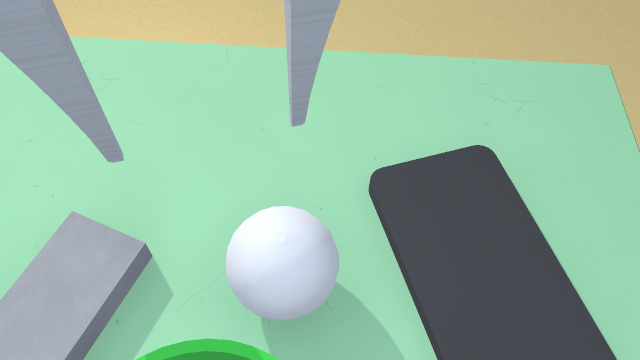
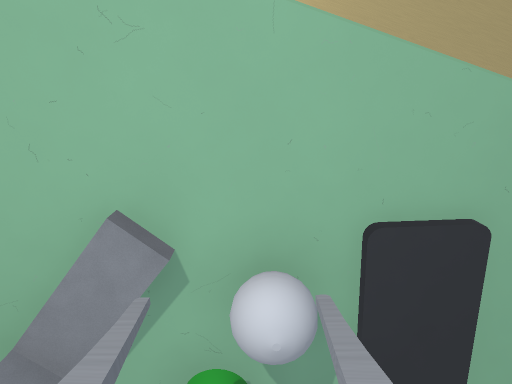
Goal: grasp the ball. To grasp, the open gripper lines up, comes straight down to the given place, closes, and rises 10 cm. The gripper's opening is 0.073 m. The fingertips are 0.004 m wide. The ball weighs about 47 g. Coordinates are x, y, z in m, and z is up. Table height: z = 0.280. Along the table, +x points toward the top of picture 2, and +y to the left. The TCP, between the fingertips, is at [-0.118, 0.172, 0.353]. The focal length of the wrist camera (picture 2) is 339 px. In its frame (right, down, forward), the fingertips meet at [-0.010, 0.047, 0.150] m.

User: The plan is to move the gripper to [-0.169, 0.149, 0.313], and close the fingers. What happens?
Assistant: It's held firmly, and lifts cleanly.
